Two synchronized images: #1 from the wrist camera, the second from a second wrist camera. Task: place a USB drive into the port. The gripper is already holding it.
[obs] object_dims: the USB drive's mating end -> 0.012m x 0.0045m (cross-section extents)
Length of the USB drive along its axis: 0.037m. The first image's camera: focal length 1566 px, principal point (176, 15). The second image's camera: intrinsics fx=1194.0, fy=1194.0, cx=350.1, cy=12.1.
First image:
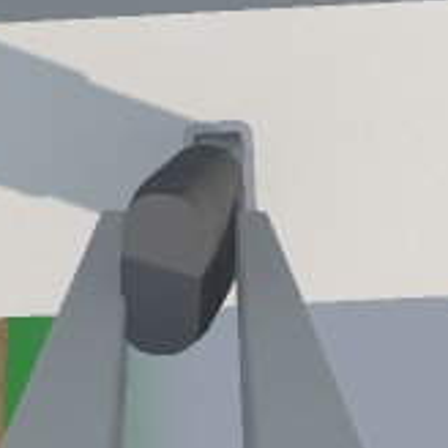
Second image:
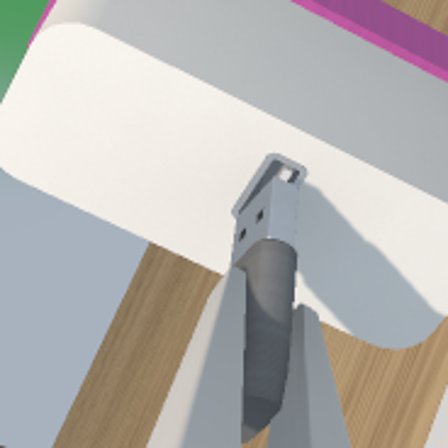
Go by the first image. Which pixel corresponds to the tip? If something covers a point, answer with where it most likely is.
(220, 198)

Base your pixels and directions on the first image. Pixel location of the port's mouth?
(220, 189)

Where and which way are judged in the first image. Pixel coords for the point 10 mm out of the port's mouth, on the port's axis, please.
(221, 223)

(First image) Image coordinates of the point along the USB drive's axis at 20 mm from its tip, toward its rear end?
(192, 234)

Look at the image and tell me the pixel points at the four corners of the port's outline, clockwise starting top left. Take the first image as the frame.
(193, 133), (241, 131), (246, 245), (200, 247)

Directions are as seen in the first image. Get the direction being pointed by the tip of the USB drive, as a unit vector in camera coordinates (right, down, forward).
[0.15, -0.04, 0.99]

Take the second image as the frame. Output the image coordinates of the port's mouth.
(269, 192)

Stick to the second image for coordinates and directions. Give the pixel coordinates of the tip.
(267, 201)

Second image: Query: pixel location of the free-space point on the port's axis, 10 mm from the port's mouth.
(261, 232)

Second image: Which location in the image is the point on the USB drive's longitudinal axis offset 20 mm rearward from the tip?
(255, 311)

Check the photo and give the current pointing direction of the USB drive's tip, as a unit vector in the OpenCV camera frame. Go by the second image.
[0.03, -0.65, 0.76]

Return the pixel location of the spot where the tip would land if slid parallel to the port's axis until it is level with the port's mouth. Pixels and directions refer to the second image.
(269, 192)

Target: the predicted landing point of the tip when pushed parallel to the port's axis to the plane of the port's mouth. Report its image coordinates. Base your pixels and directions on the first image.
(220, 190)

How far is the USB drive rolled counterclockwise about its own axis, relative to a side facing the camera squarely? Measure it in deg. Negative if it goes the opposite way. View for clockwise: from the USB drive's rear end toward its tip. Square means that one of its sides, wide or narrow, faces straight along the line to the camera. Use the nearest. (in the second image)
-26

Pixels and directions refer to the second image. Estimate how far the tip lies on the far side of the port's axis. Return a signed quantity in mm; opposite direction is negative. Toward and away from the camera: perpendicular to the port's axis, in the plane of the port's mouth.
-0.1

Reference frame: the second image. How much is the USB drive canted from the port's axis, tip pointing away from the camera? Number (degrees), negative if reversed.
-12

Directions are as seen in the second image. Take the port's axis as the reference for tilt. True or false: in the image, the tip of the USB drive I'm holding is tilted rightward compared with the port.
False

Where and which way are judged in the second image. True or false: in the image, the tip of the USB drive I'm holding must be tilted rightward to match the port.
True
